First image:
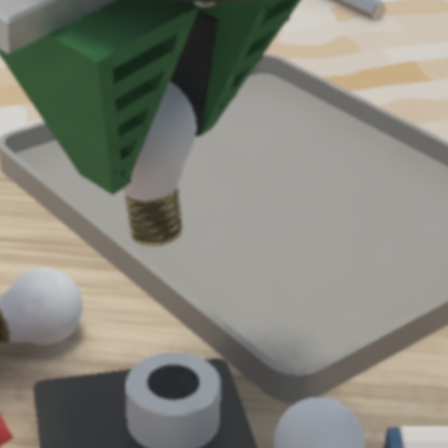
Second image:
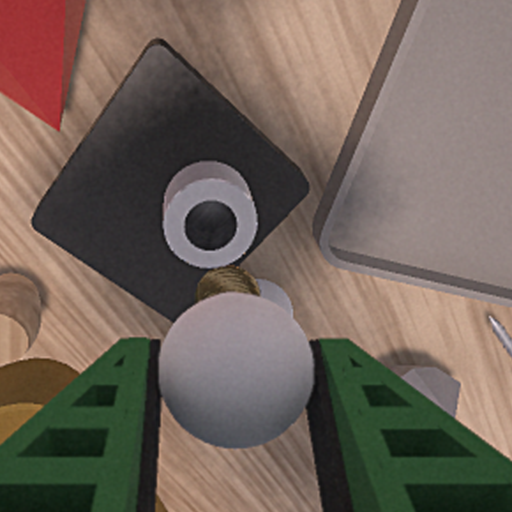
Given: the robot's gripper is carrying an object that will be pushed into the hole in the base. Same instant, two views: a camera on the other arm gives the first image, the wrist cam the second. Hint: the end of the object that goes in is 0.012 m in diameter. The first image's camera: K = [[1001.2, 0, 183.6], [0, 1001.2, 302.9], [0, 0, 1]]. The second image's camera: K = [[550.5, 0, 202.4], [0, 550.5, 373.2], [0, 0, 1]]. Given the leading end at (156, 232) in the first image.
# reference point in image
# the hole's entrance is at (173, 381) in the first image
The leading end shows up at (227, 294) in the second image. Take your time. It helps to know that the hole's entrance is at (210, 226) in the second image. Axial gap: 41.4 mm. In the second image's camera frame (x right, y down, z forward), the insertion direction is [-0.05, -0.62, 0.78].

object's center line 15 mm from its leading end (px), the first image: (148, 173)
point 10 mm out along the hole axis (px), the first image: (173, 350)
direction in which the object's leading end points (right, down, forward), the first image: [0.10, 0.80, 0.59]
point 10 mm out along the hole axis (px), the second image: (213, 244)
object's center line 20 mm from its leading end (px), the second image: (233, 350)
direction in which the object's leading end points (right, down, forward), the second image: [-0.01, -0.55, 0.84]
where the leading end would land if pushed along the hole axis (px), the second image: (212, 206)
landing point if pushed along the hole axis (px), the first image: (158, 372)
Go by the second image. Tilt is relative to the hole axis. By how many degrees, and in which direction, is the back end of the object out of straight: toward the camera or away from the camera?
6°, toward the camera
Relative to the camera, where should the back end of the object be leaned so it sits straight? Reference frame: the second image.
Away from the camera
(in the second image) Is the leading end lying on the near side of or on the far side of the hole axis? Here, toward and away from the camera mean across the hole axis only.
near side
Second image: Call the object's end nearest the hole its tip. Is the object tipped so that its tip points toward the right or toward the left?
Its tip points toward the right.
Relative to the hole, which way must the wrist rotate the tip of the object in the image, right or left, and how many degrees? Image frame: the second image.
Left, 2 degrees
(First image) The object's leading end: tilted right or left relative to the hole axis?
right
